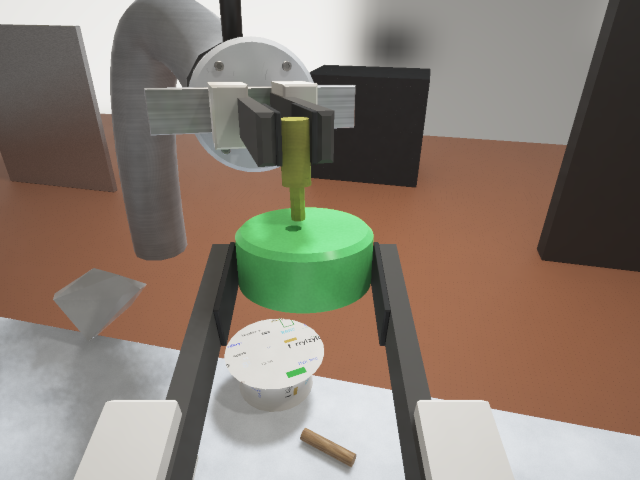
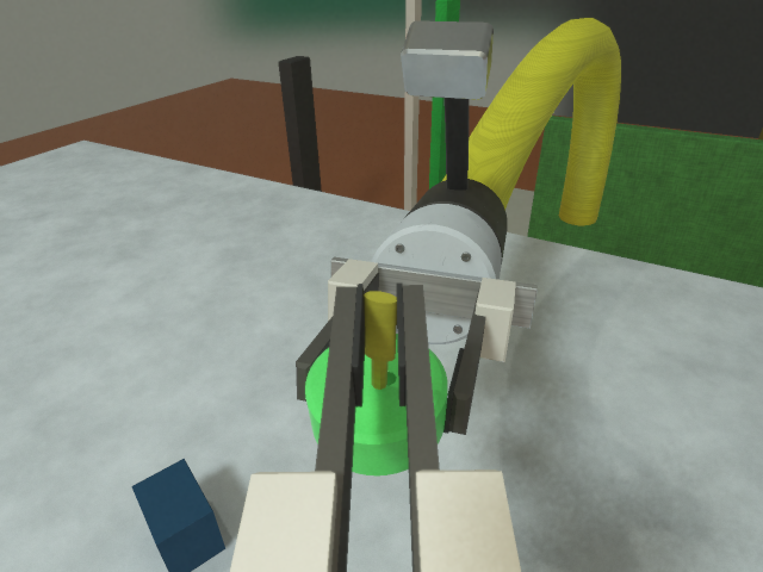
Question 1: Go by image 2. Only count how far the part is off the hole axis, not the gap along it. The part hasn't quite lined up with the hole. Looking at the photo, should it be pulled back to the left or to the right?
It should be pulled back to the right.
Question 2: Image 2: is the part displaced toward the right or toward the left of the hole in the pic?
toward the left
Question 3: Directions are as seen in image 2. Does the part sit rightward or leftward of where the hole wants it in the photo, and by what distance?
Leftward, 2.9 mm
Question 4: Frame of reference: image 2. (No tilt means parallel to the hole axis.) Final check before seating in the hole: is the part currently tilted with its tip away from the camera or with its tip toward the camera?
It is tilted with its tip 5° toward the camera.
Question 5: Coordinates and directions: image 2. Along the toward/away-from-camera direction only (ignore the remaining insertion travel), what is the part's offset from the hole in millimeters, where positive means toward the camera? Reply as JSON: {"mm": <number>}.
{"mm": 3.9}
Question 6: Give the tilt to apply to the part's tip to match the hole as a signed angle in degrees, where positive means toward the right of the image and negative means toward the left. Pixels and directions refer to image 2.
+3°
